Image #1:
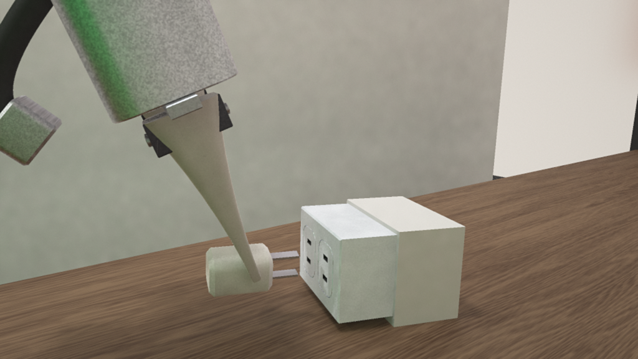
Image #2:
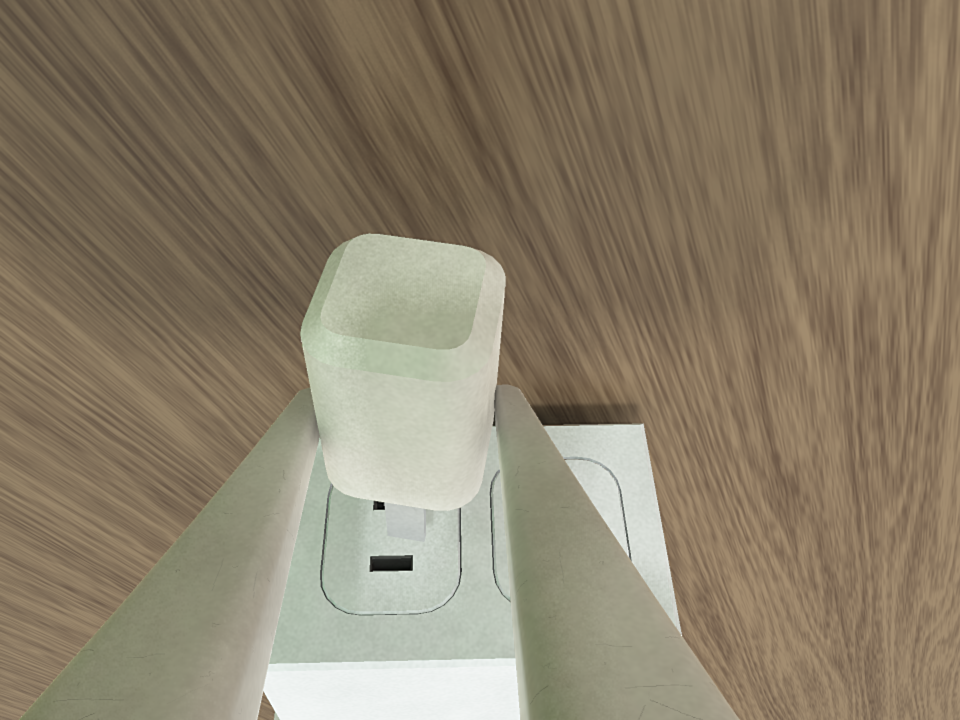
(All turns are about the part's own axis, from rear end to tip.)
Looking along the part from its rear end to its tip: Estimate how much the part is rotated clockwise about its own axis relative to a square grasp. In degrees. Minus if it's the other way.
11
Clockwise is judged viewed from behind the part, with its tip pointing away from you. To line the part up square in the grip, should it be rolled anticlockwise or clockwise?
Anticlockwise
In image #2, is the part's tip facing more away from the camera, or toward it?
Away
